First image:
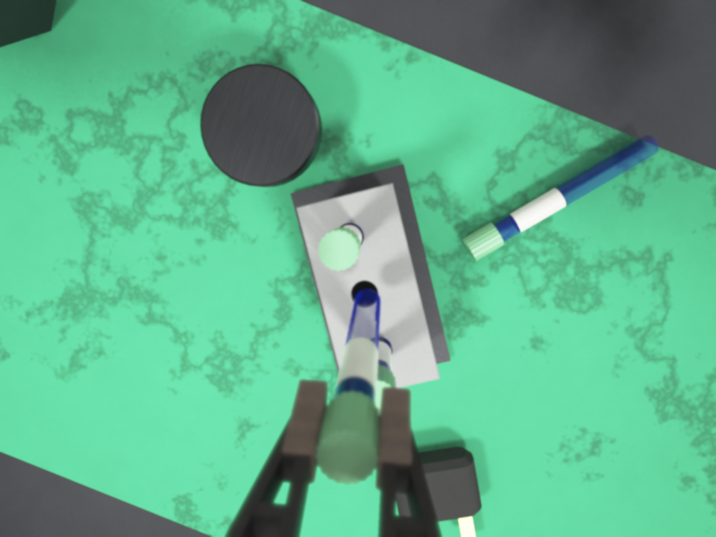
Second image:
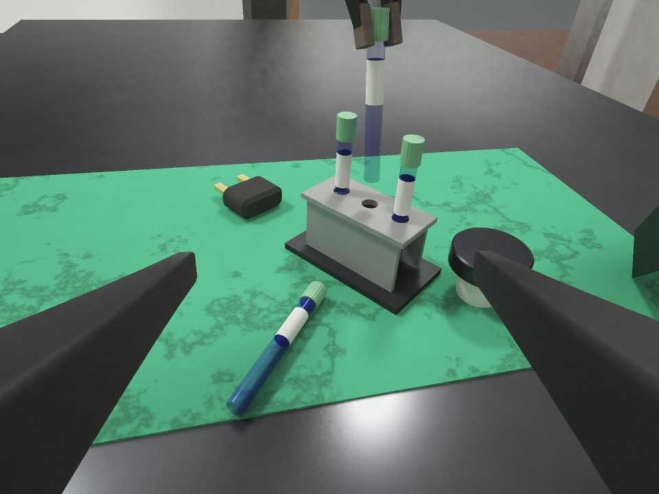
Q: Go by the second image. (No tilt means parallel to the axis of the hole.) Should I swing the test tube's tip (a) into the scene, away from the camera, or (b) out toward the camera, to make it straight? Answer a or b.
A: a

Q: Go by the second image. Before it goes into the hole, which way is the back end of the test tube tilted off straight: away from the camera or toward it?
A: The back end is tilted 6° away from the camera.

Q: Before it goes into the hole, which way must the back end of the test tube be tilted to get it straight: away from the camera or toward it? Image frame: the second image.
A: The back end must be tilted 6° toward the camera.

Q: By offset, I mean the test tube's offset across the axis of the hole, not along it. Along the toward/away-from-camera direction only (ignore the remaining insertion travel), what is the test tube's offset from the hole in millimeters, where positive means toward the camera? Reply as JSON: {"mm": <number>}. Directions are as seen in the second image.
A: {"mm": 2}

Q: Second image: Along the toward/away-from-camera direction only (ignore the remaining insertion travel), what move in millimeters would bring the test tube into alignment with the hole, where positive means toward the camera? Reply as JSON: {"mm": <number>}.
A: {"mm": -2}

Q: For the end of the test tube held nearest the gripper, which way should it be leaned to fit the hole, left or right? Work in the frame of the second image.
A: right

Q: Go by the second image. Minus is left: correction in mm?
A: 1 mm

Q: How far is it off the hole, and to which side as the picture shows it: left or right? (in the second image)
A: 1 mm to the left

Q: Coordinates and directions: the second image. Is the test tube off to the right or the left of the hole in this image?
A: The left
